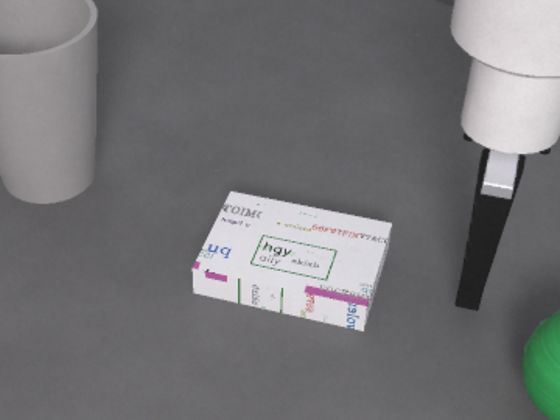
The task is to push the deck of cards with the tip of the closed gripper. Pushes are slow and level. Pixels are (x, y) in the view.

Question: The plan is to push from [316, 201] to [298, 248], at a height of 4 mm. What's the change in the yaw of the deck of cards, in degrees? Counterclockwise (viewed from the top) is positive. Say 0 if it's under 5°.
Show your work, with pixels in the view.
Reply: In the view, it goes mostly down.
The center of mass is at [293, 257]. Projected to the push's height, it's at [293, 264].
The push's line passes through the center of mass.
Pushing down, through the center of mass, slides it with almost no turn.
Answer: 0
